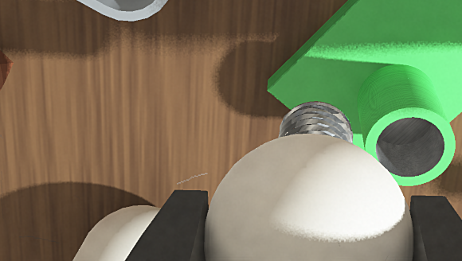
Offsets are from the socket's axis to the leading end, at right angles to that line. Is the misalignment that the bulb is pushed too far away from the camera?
No
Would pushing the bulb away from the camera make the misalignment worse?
No
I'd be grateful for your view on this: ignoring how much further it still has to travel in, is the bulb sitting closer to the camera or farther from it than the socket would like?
closer
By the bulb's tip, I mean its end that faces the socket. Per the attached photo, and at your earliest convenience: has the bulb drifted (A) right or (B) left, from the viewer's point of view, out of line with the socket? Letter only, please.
B
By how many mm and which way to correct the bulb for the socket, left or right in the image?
21.6 mm right
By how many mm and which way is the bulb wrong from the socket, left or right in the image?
21.6 mm left
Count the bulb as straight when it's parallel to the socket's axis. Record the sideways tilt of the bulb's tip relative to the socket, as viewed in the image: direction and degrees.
Right, 4°
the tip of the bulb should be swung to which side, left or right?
left
